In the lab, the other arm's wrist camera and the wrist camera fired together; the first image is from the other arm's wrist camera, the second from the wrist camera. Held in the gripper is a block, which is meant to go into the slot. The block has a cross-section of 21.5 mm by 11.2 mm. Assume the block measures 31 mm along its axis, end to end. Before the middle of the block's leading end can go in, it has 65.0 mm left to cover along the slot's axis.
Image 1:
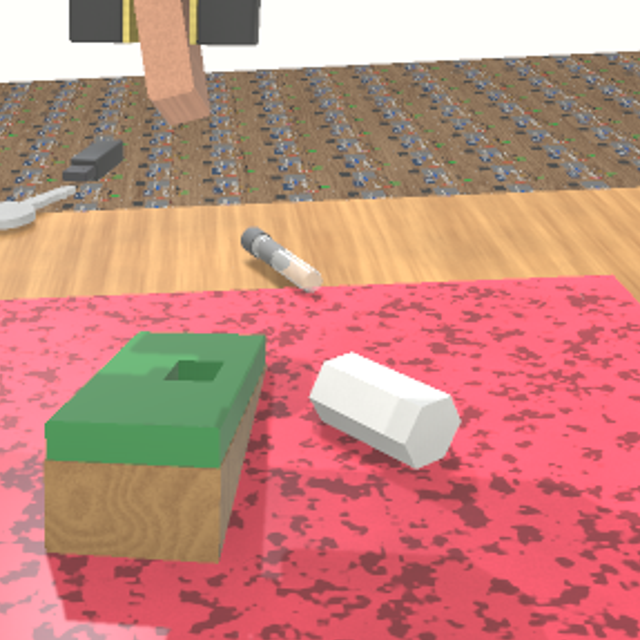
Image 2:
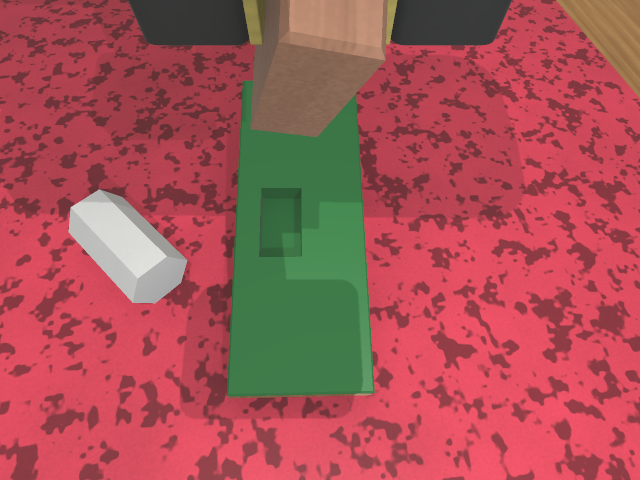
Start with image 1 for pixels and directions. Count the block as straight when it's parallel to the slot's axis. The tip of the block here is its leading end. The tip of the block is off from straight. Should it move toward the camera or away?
away
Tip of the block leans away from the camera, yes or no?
No
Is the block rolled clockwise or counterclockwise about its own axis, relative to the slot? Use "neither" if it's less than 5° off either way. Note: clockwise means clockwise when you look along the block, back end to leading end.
neither
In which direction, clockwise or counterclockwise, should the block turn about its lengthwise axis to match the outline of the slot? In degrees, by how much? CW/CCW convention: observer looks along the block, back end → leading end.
Counterclockwise, 1°
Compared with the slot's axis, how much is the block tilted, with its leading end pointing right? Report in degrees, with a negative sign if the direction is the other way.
9
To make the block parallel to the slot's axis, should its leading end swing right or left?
Left
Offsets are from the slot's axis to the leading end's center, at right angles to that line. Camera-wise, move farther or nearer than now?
Nearer
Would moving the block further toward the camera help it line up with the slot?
Yes
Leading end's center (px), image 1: [181, 109]
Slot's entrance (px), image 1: [194, 370]
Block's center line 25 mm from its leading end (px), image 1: [165, 7]
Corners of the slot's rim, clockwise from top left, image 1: [178, 360], [224, 361], [212, 381], [163, 379]
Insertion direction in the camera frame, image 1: [0.01, 0.93, 0.36]
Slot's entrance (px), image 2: [280, 221]
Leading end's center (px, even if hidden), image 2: [286, 71]
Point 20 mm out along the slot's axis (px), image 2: [277, 191]
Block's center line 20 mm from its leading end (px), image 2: [314, 4]
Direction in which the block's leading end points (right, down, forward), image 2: [-0.25, 0.04, 0.97]
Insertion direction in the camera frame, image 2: [-0.04, 0.35, 0.94]
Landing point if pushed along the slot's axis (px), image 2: [292, 221]
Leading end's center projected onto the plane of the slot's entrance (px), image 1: [181, 370]
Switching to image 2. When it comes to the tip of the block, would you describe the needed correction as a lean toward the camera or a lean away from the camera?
Toward
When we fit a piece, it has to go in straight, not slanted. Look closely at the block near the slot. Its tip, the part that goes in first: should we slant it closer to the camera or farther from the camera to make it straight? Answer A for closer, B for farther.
A
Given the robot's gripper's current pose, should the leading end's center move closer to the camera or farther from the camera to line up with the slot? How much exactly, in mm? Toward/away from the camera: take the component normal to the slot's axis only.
Farther, 0.4 mm
